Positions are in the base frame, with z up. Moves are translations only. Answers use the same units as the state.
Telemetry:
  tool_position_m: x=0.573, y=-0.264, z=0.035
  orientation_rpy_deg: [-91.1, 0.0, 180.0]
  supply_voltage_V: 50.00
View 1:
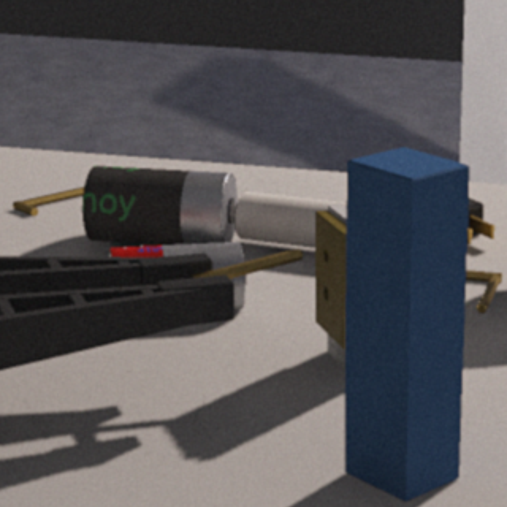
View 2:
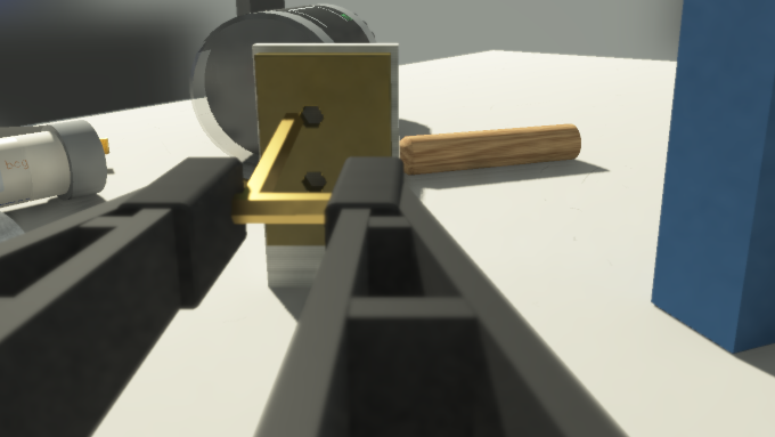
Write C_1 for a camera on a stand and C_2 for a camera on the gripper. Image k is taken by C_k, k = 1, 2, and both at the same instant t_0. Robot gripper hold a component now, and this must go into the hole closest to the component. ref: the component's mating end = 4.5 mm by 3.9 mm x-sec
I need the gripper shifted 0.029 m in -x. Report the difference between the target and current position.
x=-0.029, y=0.000, z=0.000
